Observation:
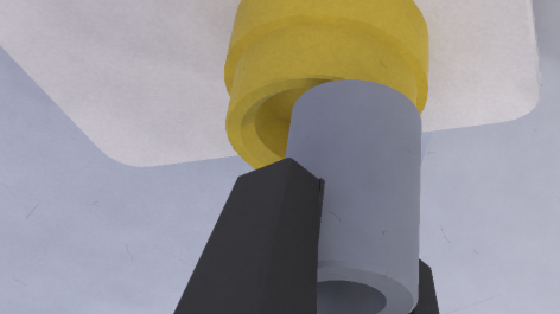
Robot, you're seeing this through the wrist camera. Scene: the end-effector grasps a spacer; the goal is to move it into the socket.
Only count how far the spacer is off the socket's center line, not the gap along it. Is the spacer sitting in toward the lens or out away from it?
in
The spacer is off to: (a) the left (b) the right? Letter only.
b
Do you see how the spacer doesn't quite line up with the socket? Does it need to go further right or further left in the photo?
It needs to go further left.
